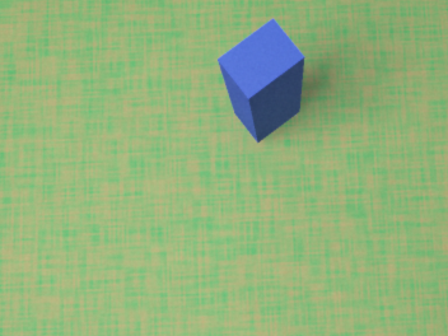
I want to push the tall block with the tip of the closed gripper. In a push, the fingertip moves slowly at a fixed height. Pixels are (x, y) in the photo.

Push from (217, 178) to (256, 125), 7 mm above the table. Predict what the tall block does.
It slides along with almost no turn.
